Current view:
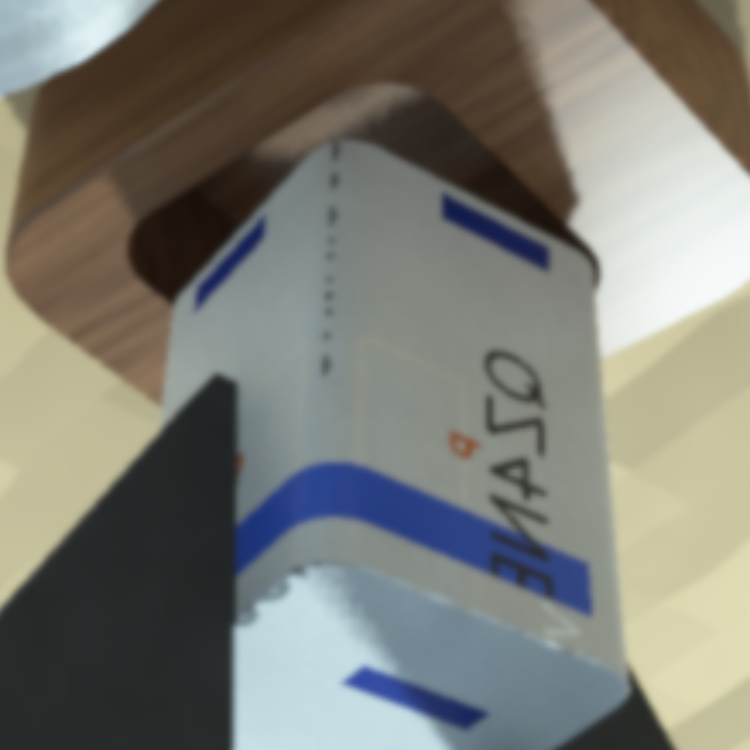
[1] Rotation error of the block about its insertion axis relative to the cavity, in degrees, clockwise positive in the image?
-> -17

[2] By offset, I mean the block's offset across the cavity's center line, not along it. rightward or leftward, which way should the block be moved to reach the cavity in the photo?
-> leftward

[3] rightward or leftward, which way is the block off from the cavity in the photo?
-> rightward

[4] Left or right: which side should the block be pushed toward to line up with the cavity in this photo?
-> left
